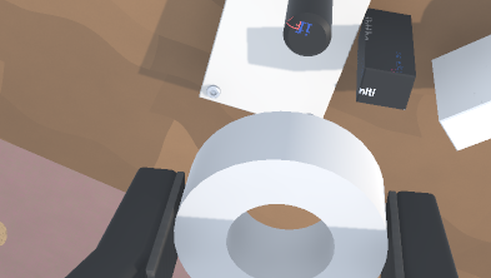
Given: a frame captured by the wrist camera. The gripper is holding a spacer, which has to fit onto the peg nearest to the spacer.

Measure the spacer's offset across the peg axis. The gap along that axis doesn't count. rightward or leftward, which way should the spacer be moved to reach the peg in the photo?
rightward
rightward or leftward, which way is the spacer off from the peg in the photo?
leftward
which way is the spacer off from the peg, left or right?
left
